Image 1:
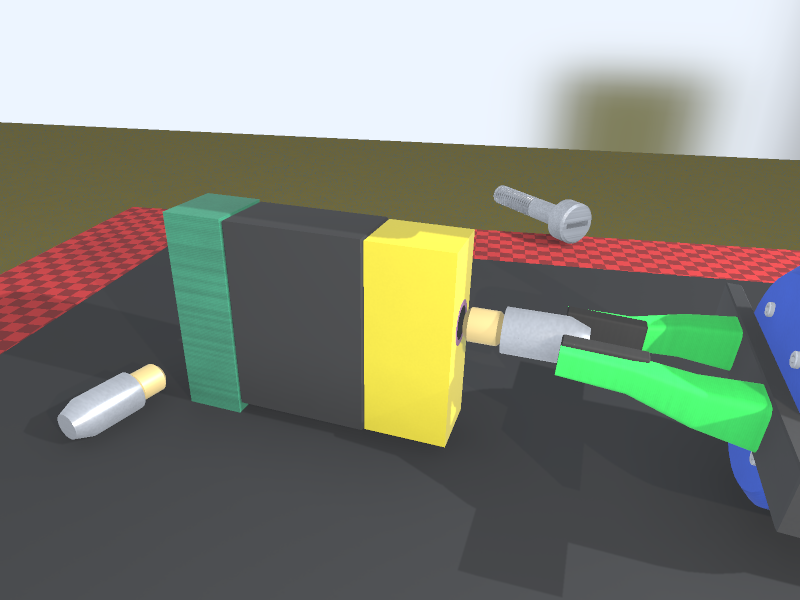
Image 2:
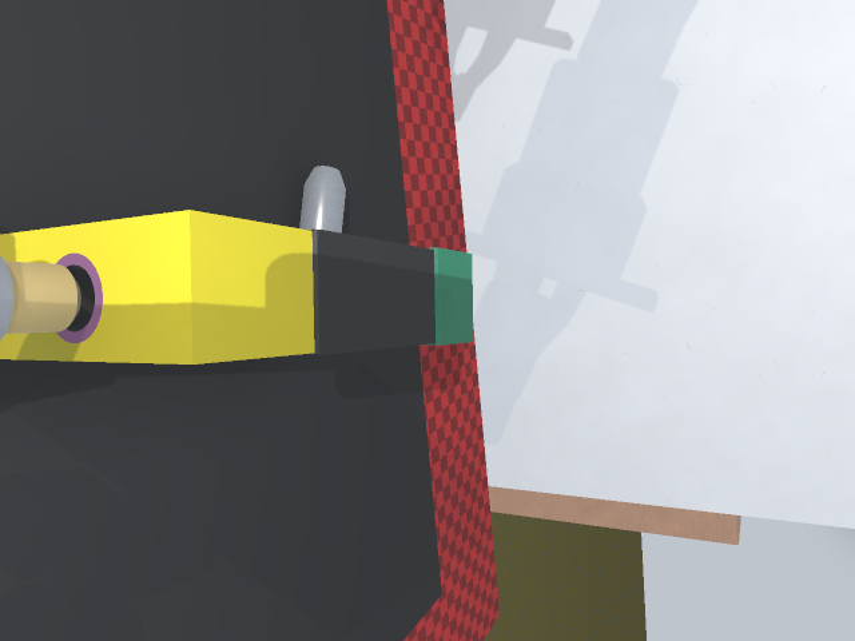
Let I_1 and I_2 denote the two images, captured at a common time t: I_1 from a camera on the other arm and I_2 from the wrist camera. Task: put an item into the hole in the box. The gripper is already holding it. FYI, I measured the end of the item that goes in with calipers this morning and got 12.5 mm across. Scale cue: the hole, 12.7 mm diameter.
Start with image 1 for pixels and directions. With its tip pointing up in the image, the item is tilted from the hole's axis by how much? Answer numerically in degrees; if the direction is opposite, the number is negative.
0

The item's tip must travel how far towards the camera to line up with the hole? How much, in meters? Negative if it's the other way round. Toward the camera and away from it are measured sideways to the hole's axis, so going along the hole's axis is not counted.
0.000

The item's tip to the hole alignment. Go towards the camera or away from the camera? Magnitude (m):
0.000 m

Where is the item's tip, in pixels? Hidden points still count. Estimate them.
(465,323)

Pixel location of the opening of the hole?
(461,322)

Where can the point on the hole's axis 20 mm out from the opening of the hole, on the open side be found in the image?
(517,332)

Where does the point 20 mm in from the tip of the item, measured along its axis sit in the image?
(521,332)

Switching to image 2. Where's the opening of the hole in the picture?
(73,298)

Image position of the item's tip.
(66,298)

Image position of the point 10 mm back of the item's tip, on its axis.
(10,297)

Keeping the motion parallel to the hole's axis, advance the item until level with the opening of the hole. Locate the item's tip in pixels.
(73,298)

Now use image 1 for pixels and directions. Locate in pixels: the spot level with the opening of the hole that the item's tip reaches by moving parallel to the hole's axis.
(461,322)

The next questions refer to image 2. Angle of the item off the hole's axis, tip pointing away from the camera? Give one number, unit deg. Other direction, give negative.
0

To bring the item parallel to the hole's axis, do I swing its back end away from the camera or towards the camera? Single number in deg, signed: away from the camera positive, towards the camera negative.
0
